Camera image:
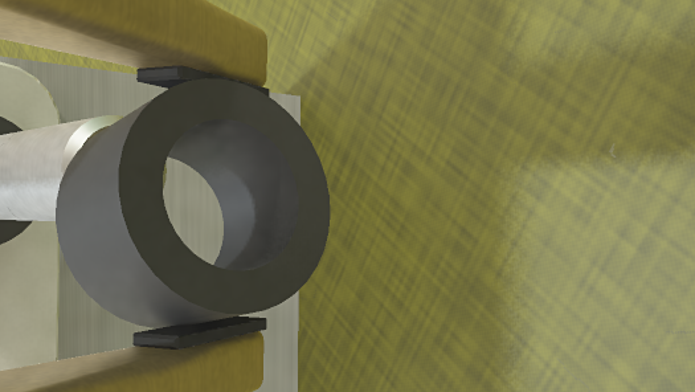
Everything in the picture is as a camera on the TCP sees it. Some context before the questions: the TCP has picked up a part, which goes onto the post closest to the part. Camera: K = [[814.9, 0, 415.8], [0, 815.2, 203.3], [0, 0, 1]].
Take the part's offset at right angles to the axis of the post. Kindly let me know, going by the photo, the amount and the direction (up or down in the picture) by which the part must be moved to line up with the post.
Up, 5.6 mm

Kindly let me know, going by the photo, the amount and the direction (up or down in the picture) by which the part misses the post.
Down, 5.6 mm

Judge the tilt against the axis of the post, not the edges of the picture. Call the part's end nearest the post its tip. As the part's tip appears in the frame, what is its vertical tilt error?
Tip tilted down
